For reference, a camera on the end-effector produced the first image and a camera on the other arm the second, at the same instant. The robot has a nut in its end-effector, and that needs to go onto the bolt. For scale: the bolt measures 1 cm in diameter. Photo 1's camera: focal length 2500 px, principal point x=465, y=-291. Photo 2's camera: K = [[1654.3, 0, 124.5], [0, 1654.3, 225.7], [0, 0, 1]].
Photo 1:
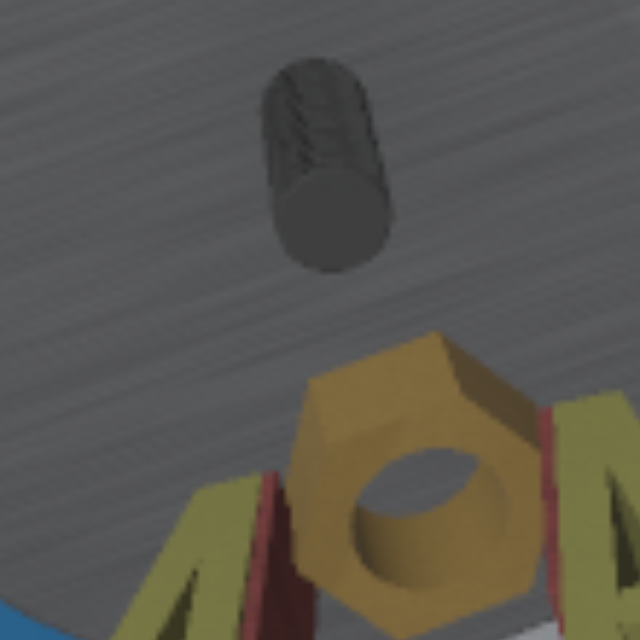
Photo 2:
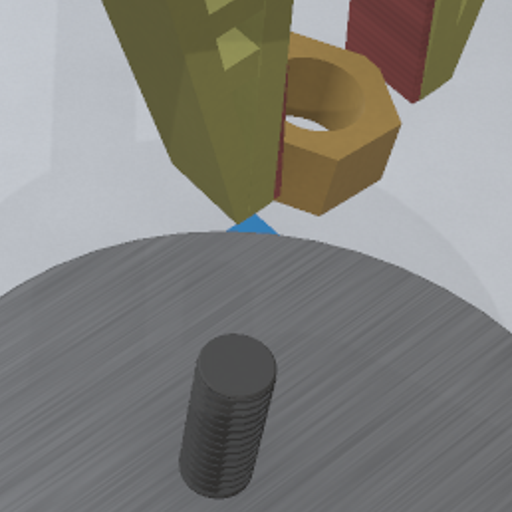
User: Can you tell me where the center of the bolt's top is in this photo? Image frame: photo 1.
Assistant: x=334, y=221
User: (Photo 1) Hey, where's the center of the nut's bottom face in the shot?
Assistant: x=407, y=448
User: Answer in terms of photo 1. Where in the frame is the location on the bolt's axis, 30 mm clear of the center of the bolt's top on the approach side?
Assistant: x=369, y=414
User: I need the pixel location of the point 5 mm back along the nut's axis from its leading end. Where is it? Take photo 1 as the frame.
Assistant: x=420, y=489
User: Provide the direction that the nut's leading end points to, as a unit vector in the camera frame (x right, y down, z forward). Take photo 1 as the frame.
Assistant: [-0.20, -0.27, 0.94]
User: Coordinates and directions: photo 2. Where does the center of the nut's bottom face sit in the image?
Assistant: x=295, y=152
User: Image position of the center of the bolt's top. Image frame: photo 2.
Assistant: x=237, y=364
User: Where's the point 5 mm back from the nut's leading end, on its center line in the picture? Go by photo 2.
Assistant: x=306, y=118
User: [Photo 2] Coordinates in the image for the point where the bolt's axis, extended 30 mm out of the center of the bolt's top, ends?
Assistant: x=272, y=198
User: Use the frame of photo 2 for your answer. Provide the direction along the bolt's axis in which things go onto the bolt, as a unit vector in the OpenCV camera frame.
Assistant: [-0.07, 0.65, 0.76]
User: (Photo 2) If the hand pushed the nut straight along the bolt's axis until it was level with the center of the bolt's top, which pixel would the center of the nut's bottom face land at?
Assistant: x=250, y=355
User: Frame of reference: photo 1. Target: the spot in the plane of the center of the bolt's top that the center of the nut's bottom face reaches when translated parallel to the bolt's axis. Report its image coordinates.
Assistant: x=359, y=212
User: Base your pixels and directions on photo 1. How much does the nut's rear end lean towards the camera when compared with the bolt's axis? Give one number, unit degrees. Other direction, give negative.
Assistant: -1
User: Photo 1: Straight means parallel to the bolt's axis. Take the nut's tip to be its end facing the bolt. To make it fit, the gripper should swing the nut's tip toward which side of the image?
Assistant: Right
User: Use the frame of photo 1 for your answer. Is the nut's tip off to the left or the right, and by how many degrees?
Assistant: The left, 3°
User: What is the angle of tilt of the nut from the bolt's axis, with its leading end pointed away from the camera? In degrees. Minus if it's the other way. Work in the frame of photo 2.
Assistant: -2
